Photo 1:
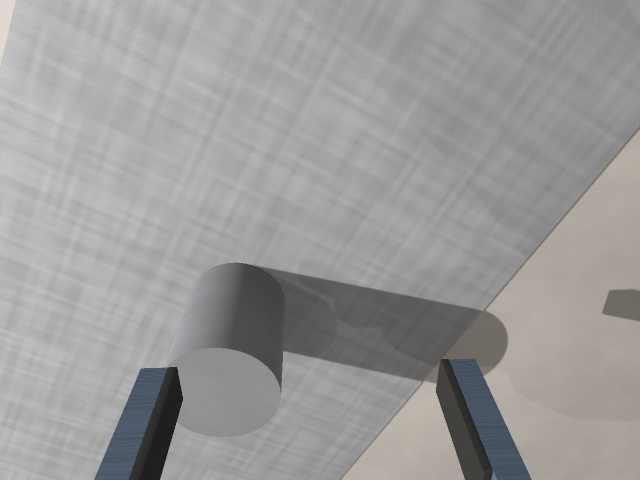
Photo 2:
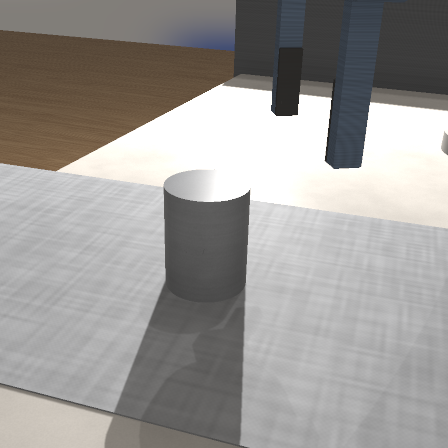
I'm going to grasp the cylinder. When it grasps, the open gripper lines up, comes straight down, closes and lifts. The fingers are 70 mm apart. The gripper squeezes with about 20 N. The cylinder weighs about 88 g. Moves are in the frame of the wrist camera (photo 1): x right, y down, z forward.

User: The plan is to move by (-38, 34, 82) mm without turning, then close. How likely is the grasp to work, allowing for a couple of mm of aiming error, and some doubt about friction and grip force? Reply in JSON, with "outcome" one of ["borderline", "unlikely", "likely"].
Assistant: {"outcome": "unlikely"}
